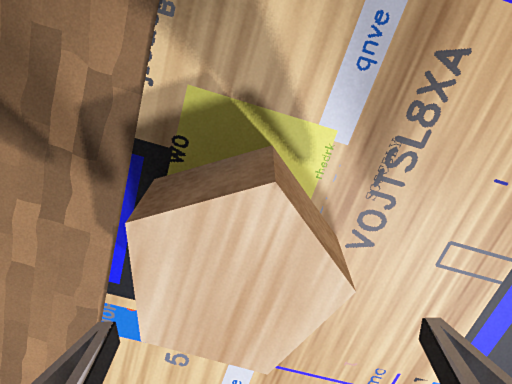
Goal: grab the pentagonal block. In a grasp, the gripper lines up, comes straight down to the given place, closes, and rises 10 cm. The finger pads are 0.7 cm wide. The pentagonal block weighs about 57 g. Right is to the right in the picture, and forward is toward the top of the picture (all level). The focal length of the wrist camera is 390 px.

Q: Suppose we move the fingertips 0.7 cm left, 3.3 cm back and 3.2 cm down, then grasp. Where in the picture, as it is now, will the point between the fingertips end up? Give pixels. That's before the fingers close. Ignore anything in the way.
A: [245, 337]

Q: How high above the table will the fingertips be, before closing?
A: 1.4 cm

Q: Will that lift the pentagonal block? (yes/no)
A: no

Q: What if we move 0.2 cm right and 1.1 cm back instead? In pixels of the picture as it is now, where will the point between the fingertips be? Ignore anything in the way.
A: [275, 362]

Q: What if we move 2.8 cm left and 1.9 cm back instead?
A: [167, 381]

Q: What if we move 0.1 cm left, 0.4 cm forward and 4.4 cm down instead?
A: [263, 231]

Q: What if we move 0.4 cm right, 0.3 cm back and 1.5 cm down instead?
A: [281, 301]

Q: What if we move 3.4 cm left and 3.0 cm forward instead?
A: [121, 228]

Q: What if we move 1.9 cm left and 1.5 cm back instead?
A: [198, 372]

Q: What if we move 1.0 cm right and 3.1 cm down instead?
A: [297, 262]
